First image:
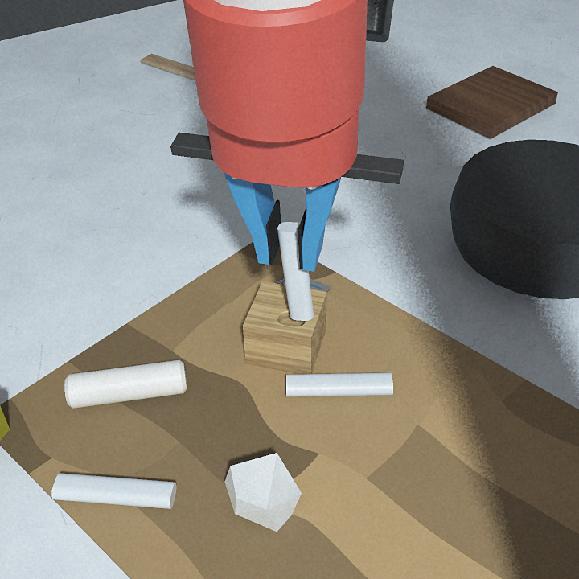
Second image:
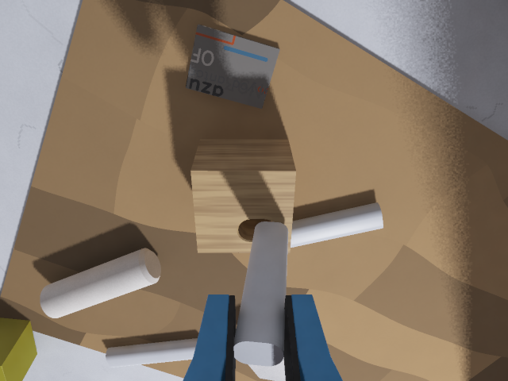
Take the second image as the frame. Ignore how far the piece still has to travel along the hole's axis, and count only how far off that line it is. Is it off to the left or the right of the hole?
right

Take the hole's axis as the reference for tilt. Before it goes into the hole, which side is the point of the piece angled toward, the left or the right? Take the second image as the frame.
It's angled toward the right.

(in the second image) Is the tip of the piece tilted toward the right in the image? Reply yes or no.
yes

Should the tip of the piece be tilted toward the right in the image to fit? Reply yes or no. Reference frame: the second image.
no

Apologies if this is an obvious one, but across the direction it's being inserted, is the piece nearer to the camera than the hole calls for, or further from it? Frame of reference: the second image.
nearer

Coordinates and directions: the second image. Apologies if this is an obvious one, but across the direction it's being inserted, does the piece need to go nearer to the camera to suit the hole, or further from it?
further

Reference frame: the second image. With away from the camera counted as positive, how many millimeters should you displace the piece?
1 mm

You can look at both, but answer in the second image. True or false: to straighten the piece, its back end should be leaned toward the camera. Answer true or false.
false
